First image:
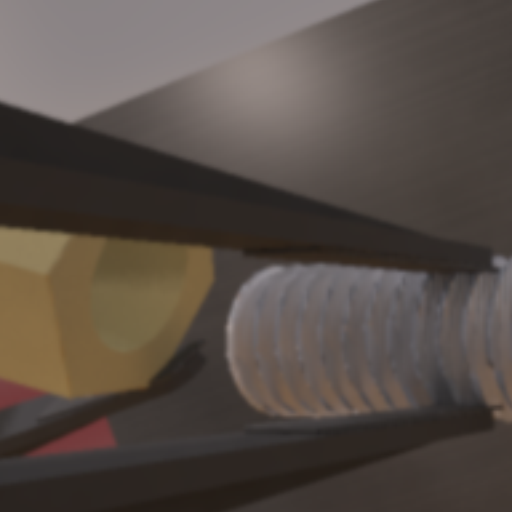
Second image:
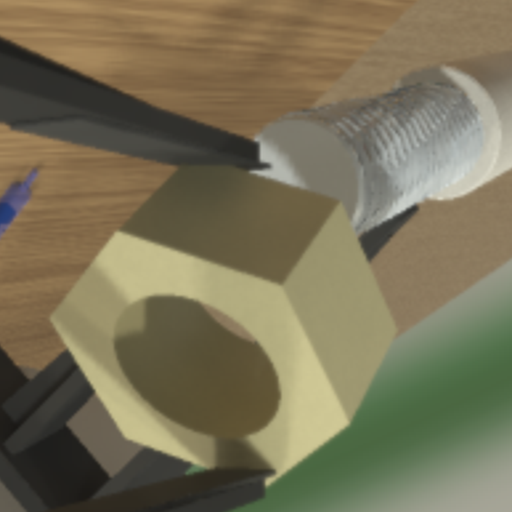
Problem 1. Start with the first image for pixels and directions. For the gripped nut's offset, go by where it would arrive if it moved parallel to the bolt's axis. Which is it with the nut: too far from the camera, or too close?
Too close to the camera, 4 mm.

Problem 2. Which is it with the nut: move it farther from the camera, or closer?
Move it farther from the camera, 4 mm.

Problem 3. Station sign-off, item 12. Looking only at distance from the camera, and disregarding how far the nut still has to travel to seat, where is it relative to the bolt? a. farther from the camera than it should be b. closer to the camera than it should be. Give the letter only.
b

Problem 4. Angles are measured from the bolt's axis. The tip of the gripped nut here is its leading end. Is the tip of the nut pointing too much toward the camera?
No

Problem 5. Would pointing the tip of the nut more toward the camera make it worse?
No

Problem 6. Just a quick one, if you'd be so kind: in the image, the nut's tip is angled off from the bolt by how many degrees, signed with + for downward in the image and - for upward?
+16°

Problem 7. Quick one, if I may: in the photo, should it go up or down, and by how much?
Down, 11 mm

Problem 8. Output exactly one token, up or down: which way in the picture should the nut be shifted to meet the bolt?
down
